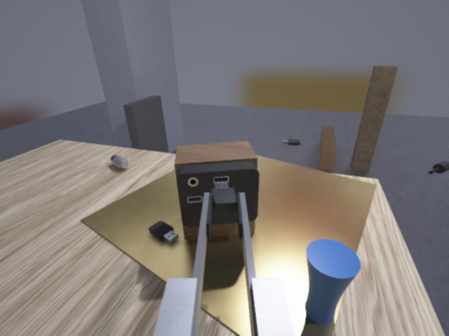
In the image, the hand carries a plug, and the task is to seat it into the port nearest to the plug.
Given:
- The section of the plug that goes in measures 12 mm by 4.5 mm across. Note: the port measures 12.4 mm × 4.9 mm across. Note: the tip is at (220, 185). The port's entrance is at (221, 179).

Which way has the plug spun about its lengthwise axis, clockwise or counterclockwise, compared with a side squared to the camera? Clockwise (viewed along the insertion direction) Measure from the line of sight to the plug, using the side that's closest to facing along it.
Clockwise
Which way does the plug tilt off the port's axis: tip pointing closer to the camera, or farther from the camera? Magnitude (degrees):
Farther, 2°
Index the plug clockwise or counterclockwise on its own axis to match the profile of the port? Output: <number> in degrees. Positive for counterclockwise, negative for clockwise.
2
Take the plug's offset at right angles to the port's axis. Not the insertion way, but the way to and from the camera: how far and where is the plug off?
1.8 mm too far from the camera
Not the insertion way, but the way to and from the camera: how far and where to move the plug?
1.8 mm closer to the camera
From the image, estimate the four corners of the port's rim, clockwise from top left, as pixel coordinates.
(214, 177), (227, 176), (228, 181), (214, 182)
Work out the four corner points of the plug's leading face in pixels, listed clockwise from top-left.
(214, 183), (227, 182), (227, 186), (214, 187)
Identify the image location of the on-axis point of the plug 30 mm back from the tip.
(225, 203)
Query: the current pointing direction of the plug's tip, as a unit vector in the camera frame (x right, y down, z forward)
[-0.13, -0.41, 0.90]
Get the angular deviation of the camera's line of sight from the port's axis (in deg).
30°
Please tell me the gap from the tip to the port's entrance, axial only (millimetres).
5.9 mm
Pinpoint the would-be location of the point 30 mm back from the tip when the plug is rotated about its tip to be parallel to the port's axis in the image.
(224, 204)
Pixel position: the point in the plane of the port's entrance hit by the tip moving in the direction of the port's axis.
(220, 181)
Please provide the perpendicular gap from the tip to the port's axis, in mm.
2.2 mm
